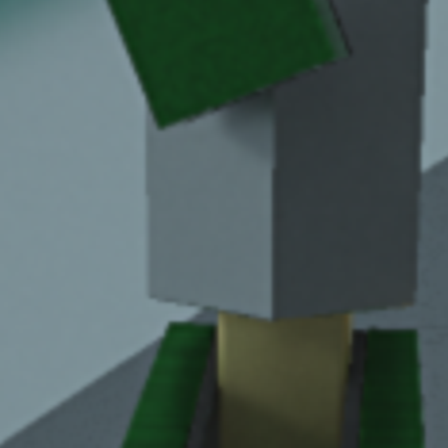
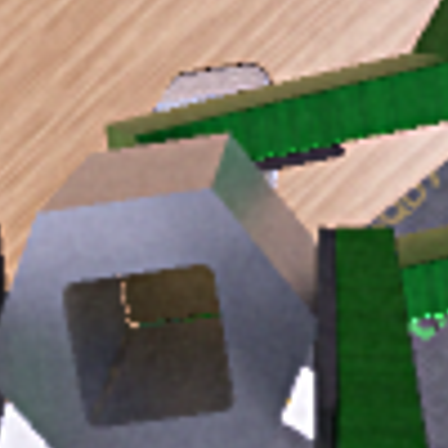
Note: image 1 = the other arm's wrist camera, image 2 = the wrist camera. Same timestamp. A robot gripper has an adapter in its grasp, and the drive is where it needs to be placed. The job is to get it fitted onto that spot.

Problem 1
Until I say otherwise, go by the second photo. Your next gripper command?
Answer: It's lined up and straight, so slide it straight on.
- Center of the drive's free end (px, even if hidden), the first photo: x=289, y=287
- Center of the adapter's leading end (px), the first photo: x=288, y=285
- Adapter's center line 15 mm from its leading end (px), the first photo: x=290, y=135
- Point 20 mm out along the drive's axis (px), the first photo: x=292, y=87
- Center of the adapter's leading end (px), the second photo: x=179, y=260
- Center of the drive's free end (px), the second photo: x=178, y=259
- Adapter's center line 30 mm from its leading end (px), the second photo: x=150, y=341
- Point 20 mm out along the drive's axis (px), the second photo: x=162, y=309
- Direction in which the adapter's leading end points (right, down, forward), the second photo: [-0.02, -0.26, 0.97]
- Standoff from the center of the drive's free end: 0.03 cm
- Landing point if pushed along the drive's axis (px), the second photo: x=179, y=260
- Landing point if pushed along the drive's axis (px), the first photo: x=288, y=287
